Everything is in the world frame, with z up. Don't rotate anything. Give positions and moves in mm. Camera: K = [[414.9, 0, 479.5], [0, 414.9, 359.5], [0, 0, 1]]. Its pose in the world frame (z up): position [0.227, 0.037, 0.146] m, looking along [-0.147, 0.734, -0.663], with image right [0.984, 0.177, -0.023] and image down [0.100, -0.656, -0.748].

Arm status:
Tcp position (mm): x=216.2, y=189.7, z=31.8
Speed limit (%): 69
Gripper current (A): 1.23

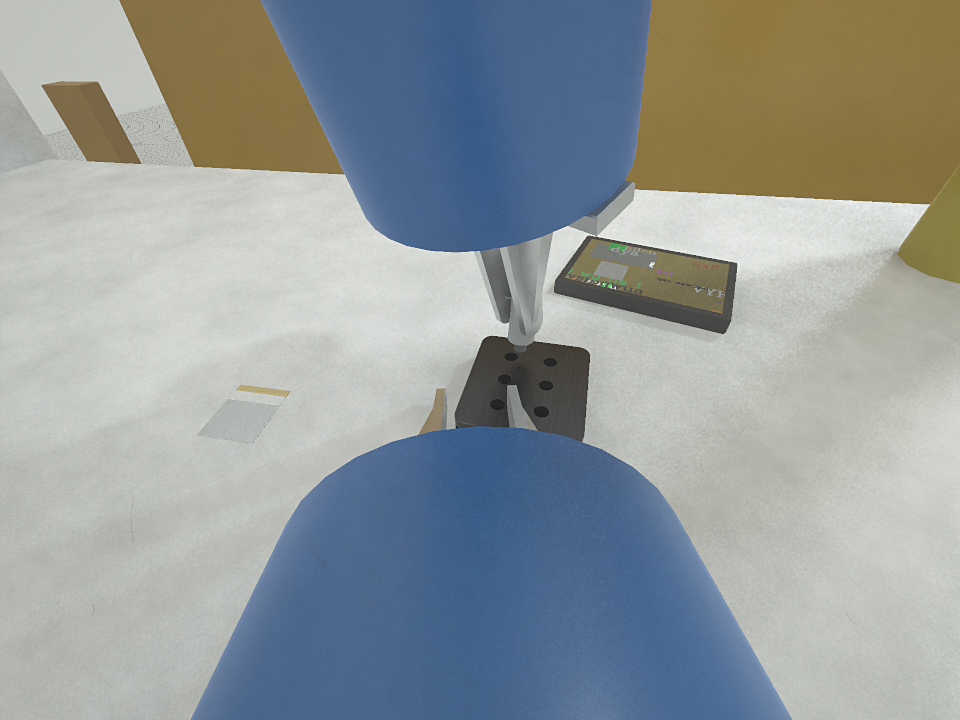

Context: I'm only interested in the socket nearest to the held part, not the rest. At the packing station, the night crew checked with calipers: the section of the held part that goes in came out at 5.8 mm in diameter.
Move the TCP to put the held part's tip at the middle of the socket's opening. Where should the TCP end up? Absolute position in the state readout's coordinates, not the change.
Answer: x=211.8, y=190.9, z=25.6
